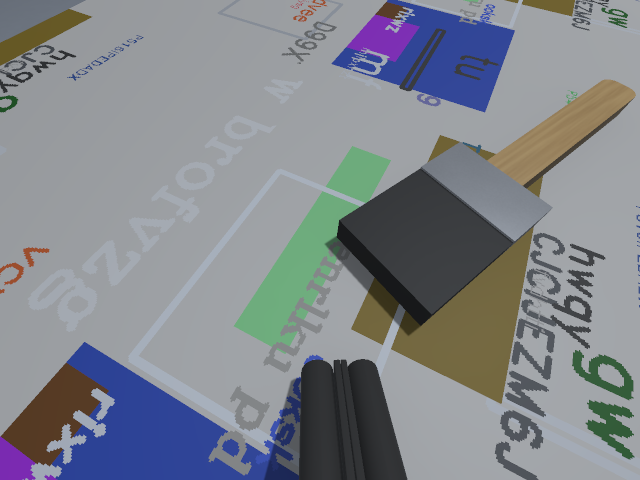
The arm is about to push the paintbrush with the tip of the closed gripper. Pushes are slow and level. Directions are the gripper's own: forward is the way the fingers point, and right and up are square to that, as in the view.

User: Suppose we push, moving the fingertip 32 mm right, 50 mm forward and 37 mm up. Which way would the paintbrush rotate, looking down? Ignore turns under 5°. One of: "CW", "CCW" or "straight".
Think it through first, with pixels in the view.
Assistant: The push goes from (339, 376) to (408, 213).
In the view, it goes mostly up.
The center of mass is at (497, 182).
The push's line passes left of the center of mass.
Pushing up, left of the center of mass, turns it clockwise.
Answer: CW
